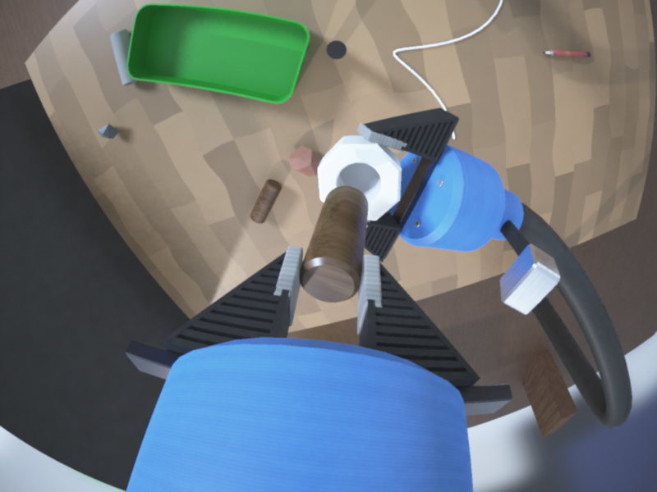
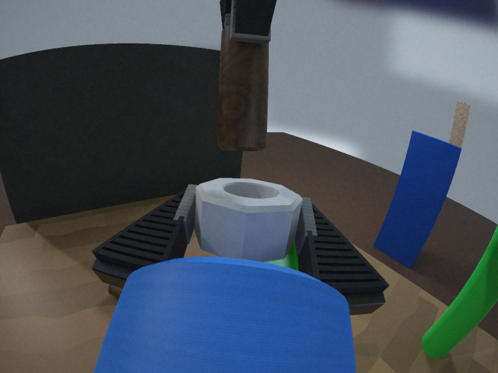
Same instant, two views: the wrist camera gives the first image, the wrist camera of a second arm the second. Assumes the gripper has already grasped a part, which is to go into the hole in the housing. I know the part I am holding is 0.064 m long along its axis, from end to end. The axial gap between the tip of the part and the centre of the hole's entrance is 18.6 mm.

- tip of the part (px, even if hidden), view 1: (346, 203)
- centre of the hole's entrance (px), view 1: (359, 184)
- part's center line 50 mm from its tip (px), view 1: (333, 262)
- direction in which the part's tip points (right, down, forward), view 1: [0.17, -0.60, 0.78]
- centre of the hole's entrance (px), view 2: (250, 189)
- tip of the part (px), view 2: (241, 149)
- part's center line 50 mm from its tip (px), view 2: (244, 53)
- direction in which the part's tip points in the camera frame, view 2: [-0.03, 0.97, 0.24]
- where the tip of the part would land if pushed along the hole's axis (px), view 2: (238, 185)
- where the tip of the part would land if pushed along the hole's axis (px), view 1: (348, 191)

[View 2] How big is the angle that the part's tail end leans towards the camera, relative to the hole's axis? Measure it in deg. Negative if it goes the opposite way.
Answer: -1

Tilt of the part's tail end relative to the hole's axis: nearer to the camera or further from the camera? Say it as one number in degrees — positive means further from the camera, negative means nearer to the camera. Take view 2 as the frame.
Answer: 1

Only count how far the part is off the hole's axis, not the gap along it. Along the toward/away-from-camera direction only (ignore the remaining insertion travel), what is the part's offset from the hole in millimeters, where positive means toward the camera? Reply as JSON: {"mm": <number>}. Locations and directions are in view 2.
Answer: {"mm": -4.4}

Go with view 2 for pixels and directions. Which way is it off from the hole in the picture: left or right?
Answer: Left

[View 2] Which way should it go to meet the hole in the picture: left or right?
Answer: Right

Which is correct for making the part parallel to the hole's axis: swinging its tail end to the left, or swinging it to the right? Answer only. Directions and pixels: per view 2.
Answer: right

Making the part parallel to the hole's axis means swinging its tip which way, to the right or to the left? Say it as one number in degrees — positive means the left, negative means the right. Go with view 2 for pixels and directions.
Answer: 4

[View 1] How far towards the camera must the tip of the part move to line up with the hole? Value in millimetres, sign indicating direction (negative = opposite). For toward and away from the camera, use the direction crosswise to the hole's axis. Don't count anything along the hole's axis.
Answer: 5.2

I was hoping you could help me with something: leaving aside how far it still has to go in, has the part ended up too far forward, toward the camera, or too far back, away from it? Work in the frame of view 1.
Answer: back

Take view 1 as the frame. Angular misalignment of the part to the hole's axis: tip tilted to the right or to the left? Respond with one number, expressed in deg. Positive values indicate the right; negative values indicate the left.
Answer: 2

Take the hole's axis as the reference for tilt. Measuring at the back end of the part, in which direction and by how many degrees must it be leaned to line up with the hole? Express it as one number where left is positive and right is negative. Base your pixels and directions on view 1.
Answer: -2°
